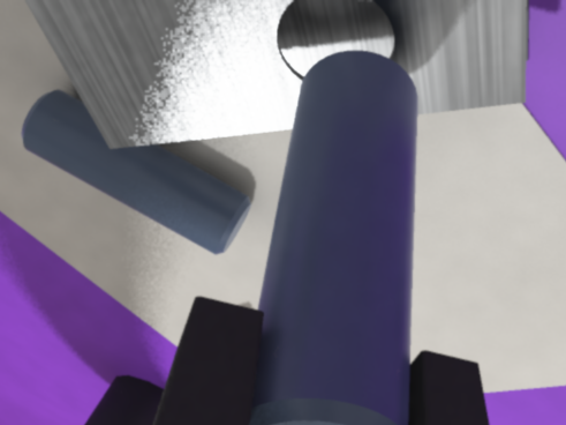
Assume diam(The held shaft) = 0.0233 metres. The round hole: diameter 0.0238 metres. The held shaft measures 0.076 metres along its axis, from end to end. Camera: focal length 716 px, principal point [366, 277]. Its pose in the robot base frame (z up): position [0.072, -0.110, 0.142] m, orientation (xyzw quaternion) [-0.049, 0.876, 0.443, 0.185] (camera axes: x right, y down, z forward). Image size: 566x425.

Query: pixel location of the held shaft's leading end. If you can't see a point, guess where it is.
[359, 94]

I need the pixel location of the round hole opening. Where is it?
[335, 42]

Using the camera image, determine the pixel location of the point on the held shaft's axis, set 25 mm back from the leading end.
[349, 184]

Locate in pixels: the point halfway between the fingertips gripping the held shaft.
[328, 358]

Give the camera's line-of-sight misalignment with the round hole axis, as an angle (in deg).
33.2

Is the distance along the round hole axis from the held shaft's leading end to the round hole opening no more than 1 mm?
no

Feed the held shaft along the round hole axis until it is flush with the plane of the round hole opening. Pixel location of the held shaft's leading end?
[360, 65]

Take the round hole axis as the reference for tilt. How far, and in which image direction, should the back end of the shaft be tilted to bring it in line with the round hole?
1.7° to the right

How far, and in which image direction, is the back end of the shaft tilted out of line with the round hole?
1.7° to the left

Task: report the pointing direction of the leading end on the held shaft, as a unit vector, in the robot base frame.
[0.31, 0.02, -0.95]

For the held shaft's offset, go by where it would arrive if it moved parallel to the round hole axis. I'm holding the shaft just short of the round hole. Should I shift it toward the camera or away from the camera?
I should shift it toward the camera.

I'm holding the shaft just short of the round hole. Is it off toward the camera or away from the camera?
It's off away from the camera.

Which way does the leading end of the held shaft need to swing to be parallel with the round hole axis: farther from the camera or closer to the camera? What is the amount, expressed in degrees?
1.2 deg farther

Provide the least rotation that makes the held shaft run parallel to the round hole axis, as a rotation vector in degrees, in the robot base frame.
[1, -2, 0]

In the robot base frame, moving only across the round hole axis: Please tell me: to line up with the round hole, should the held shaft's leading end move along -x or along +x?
+x

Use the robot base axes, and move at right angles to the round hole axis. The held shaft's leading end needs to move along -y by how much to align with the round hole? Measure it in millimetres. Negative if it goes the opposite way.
5.7
